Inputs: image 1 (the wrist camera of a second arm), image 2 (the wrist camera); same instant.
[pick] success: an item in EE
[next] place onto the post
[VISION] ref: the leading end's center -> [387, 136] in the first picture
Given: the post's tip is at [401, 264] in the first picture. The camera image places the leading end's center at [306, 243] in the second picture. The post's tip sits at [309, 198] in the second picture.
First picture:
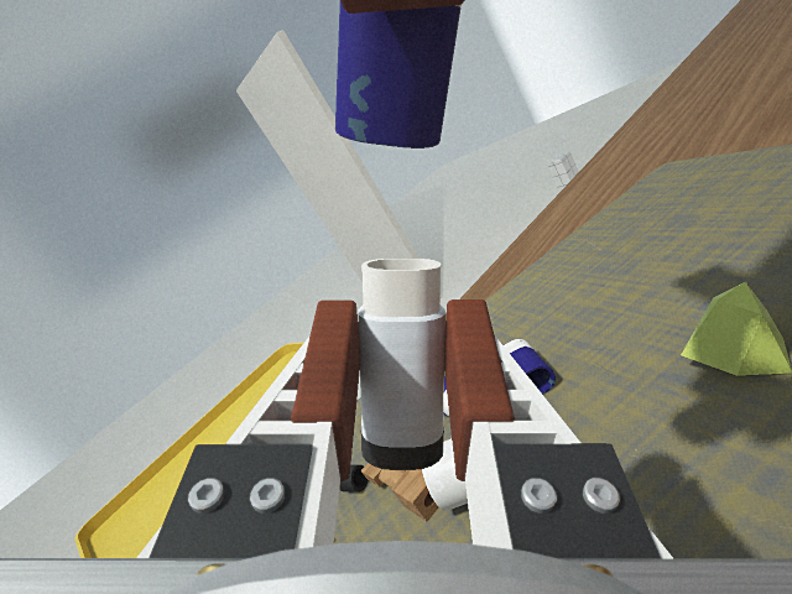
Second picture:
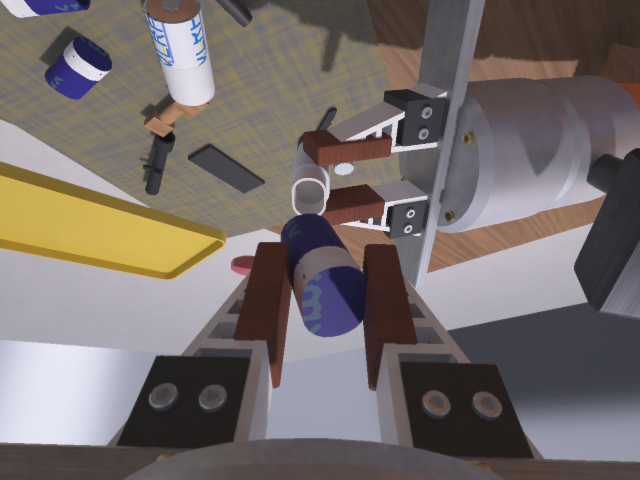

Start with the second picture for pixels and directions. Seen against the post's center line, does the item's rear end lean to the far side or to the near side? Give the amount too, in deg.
Near side, 9°
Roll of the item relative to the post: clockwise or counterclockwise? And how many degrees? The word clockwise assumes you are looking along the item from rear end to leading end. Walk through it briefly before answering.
Across its leading end, its midline runs from [280, 246] to [331, 240]
Matched to the post, that would run from [280, 246] to [331, 240]
So it's rolled about 0°
Answer: 0°
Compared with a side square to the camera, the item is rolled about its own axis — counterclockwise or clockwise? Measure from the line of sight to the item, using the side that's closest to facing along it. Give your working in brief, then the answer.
Across its leading end, its midline runs from [280, 246] to [331, 240]
Square to the camera, that would run from [283, 254] to [330, 231]
So it's rolled about 22° clockwise
Answer: Clockwise
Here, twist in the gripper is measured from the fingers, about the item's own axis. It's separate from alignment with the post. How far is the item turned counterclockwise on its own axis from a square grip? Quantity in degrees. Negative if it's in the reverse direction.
1
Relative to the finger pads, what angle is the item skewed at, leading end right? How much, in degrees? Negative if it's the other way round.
-16
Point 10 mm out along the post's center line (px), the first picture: [401, 215]
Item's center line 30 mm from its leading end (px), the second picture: [333, 298]
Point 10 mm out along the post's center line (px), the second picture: [307, 212]
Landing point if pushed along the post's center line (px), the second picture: [310, 204]
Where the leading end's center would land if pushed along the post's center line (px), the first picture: [389, 264]
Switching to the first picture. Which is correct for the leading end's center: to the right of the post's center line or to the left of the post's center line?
Left
